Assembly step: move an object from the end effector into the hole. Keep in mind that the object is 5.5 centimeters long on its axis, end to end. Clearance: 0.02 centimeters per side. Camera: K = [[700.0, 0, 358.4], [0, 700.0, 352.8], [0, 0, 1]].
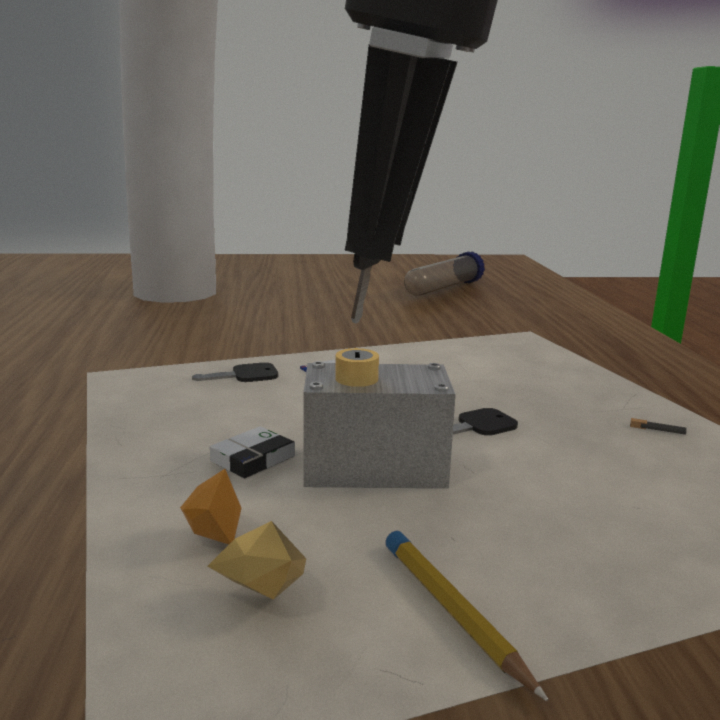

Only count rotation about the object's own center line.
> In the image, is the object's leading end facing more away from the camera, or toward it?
away
